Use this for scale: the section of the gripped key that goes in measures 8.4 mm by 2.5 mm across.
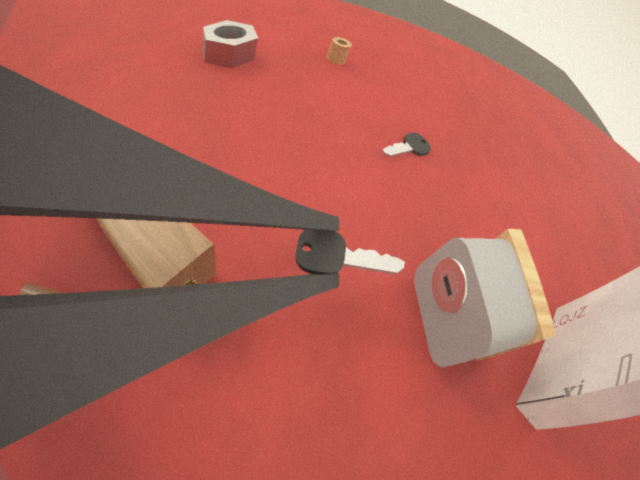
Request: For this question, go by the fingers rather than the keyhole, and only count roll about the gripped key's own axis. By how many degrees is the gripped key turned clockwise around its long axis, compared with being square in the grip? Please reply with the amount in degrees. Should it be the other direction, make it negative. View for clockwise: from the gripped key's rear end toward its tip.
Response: -29
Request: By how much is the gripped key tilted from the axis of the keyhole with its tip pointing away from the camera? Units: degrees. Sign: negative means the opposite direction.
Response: -14
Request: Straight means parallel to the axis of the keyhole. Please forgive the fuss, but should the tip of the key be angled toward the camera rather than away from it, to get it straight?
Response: No
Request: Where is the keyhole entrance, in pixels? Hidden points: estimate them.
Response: (447, 285)
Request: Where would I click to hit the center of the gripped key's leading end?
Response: (403, 265)
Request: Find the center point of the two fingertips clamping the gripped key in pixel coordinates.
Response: (332, 252)
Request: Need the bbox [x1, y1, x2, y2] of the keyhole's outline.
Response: [442, 274, 452, 296]
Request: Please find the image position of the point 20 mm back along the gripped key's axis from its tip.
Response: (355, 257)
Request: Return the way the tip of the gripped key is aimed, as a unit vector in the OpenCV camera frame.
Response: [0.98, 0.17, 0.04]
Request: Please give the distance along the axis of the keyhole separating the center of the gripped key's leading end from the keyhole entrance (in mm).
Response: 23 mm
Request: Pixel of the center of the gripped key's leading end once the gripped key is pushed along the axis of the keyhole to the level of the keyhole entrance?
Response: (445, 264)
